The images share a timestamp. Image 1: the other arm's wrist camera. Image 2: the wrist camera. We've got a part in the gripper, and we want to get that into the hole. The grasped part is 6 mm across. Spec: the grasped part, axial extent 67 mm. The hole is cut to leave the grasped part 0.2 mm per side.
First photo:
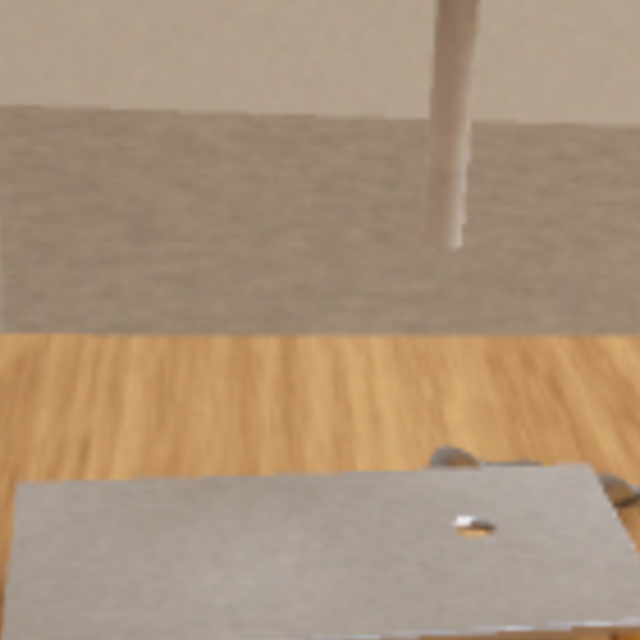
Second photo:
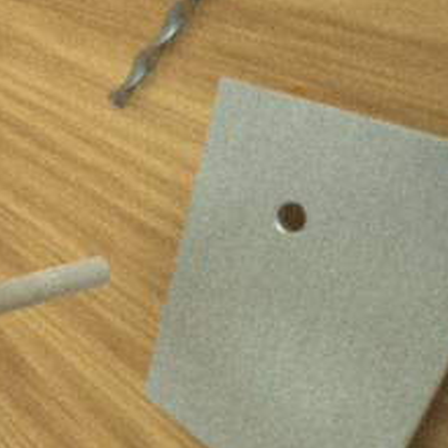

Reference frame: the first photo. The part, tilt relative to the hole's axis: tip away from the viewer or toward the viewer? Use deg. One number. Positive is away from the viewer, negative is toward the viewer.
1
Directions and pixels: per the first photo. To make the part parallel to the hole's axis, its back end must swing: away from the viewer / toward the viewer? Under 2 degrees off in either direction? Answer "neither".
neither
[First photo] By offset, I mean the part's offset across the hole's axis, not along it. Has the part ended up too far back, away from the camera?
Yes
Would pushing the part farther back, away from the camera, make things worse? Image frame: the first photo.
Yes
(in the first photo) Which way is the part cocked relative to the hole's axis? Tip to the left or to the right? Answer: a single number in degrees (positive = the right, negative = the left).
-2
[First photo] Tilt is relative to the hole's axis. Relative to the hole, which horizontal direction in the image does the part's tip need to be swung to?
Right
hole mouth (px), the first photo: x=474, y=527
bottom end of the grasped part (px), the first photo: x=441, y=243
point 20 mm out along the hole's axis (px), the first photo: x=478, y=405
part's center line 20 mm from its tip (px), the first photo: x=450, y=113
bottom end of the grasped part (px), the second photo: x=99, y=271
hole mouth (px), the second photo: x=289, y=218
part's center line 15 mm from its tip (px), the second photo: x=38, y=287
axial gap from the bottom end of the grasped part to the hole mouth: 43.4 mm
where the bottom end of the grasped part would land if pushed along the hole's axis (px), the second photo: x=253, y=226
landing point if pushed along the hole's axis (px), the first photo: x=433, y=510
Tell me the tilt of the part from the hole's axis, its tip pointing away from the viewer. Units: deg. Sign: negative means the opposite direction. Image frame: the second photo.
3
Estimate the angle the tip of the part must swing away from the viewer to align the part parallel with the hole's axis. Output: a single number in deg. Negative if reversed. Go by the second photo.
-3
